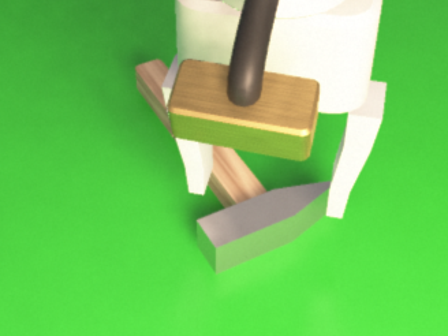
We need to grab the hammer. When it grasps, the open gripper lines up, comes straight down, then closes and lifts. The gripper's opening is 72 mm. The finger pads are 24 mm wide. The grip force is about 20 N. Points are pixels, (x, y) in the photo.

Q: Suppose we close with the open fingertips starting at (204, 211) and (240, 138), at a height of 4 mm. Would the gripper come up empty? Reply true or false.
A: false
